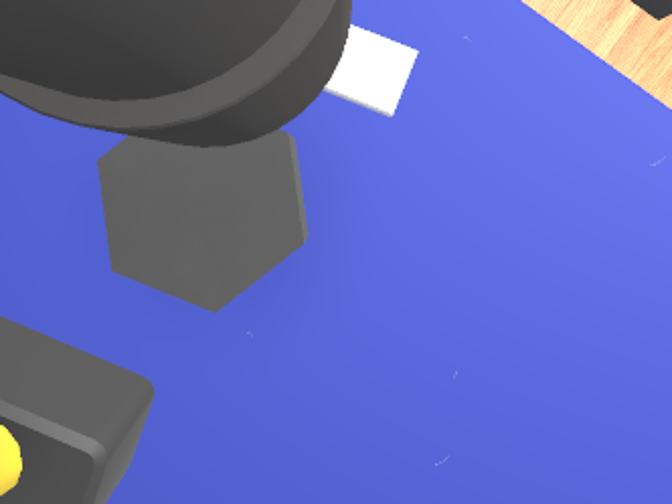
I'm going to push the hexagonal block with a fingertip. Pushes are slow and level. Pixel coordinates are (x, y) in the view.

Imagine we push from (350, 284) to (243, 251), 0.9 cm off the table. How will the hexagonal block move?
It slides, and turns clockwise by about 10° (seen from above).
